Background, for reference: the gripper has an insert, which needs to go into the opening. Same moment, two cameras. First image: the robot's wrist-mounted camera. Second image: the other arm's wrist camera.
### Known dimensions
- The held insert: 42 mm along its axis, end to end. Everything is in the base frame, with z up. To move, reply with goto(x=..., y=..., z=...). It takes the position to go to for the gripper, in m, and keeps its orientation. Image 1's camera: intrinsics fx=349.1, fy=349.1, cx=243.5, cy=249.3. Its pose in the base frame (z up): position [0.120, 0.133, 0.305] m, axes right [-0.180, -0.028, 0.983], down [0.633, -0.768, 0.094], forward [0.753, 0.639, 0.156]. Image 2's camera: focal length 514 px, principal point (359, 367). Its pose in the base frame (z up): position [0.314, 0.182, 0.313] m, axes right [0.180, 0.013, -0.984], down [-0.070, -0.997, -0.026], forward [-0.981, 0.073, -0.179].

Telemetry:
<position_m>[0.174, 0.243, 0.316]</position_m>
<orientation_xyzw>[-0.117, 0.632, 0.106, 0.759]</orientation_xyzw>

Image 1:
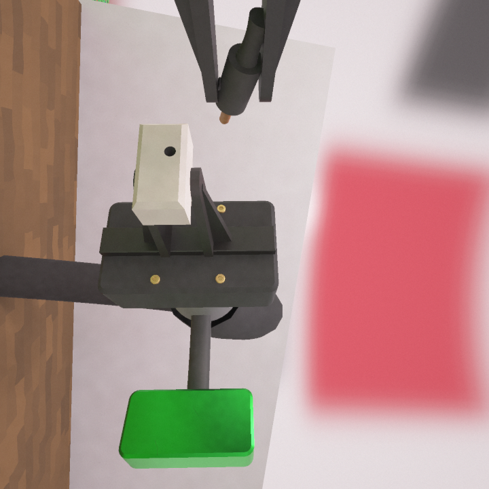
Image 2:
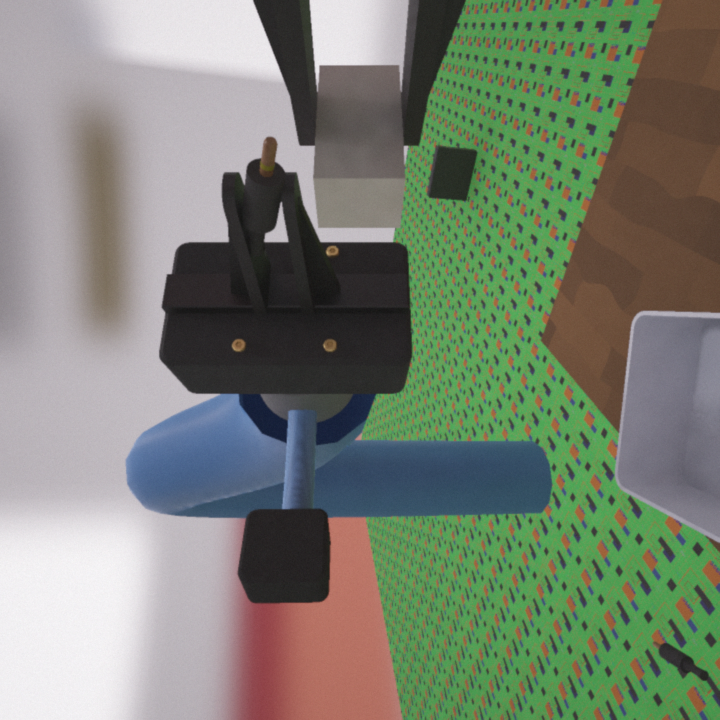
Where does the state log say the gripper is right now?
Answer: [0.174, 0.243, 0.316]

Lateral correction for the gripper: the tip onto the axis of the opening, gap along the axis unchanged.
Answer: goto(x=0.181, y=0.233, z=0.298)
